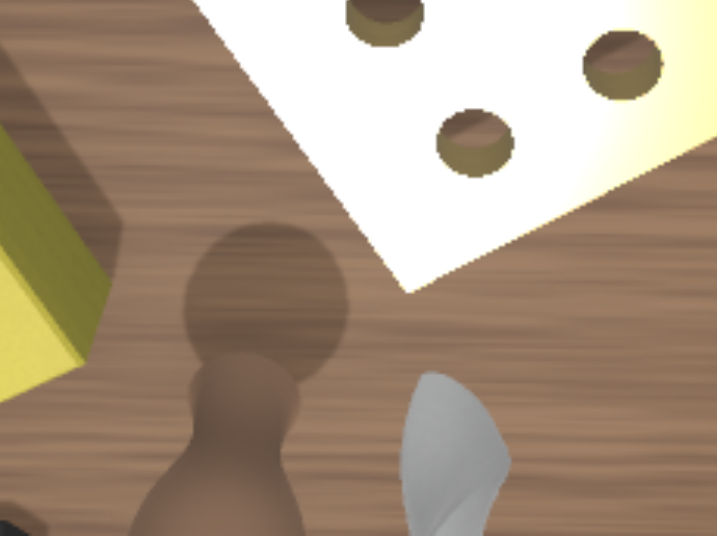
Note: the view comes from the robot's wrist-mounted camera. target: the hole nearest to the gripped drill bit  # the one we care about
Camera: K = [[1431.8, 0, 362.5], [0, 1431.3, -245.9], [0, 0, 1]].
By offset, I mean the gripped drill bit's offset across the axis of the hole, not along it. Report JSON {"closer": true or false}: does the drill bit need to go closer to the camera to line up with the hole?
{"closer": false}
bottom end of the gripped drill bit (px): [457, 409]
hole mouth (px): [474, 143]
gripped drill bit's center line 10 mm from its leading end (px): [454, 502]
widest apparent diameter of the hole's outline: 79 px
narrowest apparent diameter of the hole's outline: 68 px
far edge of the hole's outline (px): [475, 177]
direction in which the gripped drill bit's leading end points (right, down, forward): [0.09, -0.23, 0.97]
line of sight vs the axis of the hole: 32 degrees
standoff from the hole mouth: 44 mm
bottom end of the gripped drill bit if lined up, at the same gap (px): [489, 448]
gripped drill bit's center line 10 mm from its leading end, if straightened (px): [460, 510]
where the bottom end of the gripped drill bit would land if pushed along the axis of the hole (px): [451, 113]
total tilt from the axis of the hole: 4 degrees
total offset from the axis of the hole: 4 mm
